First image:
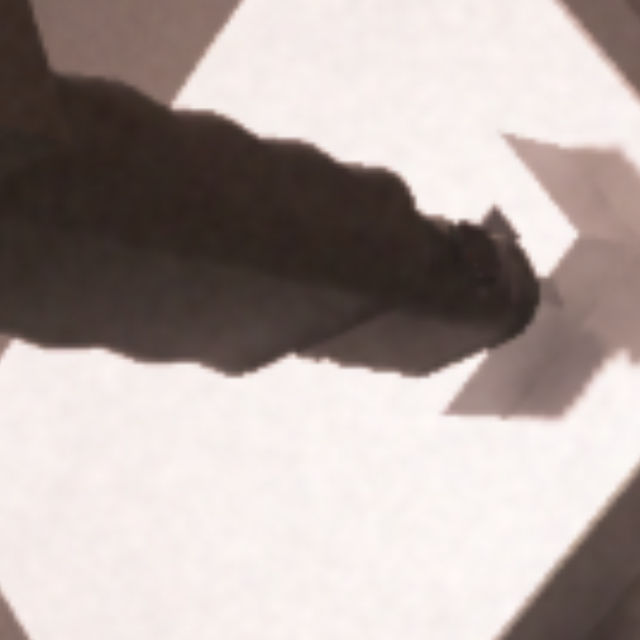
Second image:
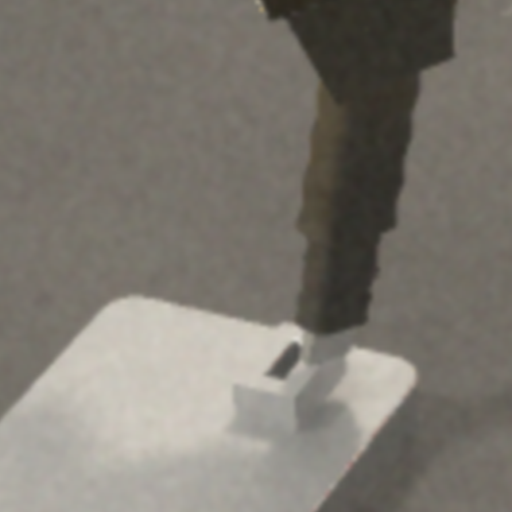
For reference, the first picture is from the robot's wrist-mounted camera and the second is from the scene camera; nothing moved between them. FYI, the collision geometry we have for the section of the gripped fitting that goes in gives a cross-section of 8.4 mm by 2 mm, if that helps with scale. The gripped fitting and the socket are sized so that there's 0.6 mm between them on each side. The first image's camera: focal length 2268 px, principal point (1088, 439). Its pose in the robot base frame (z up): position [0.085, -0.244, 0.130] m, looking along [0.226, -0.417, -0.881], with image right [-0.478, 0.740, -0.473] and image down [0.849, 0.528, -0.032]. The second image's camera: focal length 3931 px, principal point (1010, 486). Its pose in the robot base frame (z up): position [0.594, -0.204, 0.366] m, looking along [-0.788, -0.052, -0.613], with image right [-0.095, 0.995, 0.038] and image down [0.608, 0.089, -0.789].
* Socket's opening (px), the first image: (467, 273)
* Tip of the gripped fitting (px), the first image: (507, 318)
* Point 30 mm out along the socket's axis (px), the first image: (79, 221)
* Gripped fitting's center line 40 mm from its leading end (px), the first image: (91, 222)
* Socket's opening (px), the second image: (288, 359)
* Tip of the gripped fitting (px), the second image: (324, 357)
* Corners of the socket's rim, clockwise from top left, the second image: (293, 339), (312, 344), (283, 379), (263, 374)
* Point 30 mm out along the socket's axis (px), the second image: (272, 192)
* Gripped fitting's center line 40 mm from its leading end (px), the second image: (364, 119)
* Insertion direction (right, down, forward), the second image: [-0.04, 0.79, 0.61]
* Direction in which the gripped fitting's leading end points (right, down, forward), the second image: [-0.23, 0.84, 0.49]
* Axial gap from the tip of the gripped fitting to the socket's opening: 1.1 mm
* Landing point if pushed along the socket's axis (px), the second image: (325, 363)
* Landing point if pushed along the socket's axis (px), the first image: (519, 319)
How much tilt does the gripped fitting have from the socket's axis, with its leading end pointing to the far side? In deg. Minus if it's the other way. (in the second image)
-5
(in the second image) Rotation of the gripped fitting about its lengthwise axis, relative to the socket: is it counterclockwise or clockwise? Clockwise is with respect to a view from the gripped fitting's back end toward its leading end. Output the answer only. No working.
Clockwise
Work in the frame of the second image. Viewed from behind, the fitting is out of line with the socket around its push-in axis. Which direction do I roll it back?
Counterclockwise
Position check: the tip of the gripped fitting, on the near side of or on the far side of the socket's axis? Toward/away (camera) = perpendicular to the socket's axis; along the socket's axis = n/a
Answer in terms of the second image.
Near side
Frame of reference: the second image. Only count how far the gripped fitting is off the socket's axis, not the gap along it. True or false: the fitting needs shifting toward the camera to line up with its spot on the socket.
False
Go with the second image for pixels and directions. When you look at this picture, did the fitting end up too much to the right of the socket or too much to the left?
right
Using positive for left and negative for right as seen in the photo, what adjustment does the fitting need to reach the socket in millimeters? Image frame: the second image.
+5.3 mm
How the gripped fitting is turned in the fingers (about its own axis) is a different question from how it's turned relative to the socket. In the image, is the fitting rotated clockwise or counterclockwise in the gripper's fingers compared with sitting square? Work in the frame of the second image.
counterclockwise
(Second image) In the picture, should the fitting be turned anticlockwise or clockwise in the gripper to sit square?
clockwise
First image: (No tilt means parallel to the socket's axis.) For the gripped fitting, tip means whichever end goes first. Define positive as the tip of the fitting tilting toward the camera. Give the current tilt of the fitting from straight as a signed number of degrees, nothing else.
-13
